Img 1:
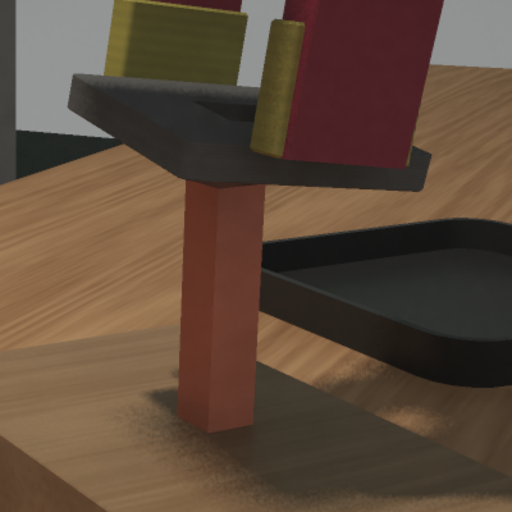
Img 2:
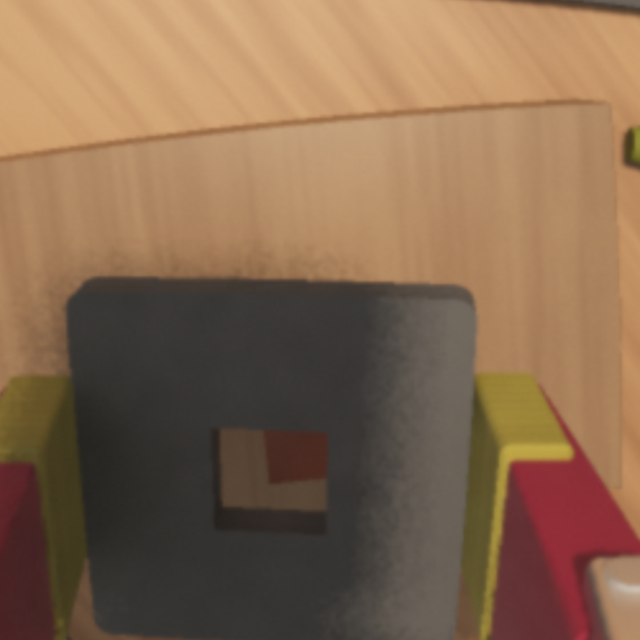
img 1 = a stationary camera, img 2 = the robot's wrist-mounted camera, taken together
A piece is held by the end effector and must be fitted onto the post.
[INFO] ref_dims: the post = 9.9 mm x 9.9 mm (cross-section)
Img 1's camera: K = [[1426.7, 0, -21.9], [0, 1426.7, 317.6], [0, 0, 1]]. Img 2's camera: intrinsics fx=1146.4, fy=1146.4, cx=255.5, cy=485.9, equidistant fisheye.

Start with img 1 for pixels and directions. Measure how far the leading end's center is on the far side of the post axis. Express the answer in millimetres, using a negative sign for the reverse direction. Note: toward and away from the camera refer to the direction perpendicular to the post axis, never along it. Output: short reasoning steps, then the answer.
Img 1: leading end at (237, 147), post at (225, 181)
Img 2: leading end at (275, 460), post at (304, 444)
Let g be the gap along the axis, d the offset away from img 1's camera, and s the offset to the right in img 1
s ≈ 1.8 mm
In img 1 it looks 5.9 mm out along the axis: 0.98 g + 0.19 d = 5.9
In img 2 it looks -3.7 mm across the axis (right is positive): 0.81 d - 0.58 s = -3.7
Solving: g = 6.7 mm, d = -3.3 mm
Final answer: -3.3
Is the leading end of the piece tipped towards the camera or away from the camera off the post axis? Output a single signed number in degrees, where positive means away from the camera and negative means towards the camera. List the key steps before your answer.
Leading end at (237, 147)
10 mm back along its center line: (249, 90)
If it were straight, that would be at (239, 89)
The difference has a component of 0.3 px towards the camera
At about 0.76 px/mm, that's 0.3 / 0.76 = 0.4 mm
Its back end leans asin(0.4 / 10) = 2° that way, so its leading end points away from the camera
Final answer: 2
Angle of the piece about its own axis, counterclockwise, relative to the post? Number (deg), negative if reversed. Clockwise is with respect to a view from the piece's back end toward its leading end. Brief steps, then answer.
Across its leading end, its midline runs from (117, 140) to (348, 154)
Matched to the post, that would run from (123, 144) to (341, 150)
So it's rolled about 6° clockwise
Final answer: -6
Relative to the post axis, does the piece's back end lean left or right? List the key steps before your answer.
Leading end at (237, 147)
10 mm back along its center line: (249, 90)
If it were straight, that would be at (239, 89)
The difference has a component of 9.5 px right
At about 5.96 px/mm, that's 9.5 / 5.96 = 1.6 mm
Its back end leans asin(1.6 / 10) = 9° that way, so its leading end points left
Final answer: Right
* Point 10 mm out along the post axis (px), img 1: (227, 124)
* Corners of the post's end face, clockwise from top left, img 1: (185, 179), (231, 174), (265, 183), (218, 188)
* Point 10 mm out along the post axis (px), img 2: (306, 470)
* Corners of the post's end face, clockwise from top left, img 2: (261, 411), (339, 403), (345, 476), (269, 484)
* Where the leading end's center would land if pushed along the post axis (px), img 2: (275, 443)
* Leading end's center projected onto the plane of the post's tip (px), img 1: (235, 185)
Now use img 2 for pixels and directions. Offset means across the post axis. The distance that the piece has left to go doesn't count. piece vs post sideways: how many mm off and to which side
3.7 mm, left
